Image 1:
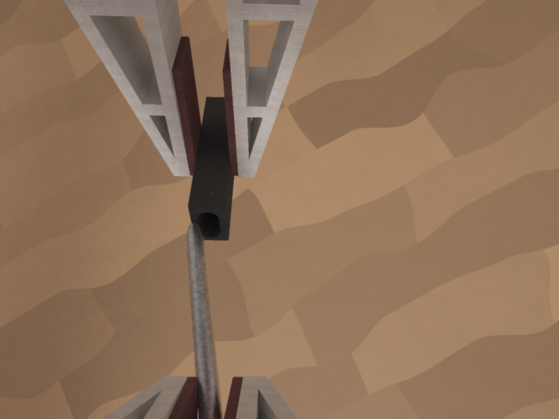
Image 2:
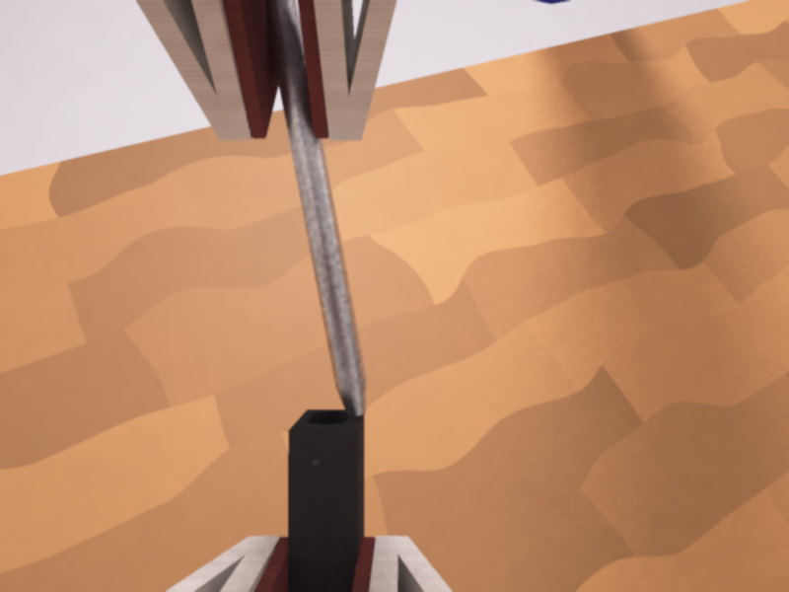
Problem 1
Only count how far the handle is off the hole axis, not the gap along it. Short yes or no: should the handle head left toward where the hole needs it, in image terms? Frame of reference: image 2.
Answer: Yes

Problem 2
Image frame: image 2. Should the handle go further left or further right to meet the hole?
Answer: left

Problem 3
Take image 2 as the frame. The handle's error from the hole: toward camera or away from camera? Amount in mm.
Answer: Away from camera, 1.0 mm.

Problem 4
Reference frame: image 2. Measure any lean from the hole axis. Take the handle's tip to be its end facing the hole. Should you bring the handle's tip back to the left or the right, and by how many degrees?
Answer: The left, 11°
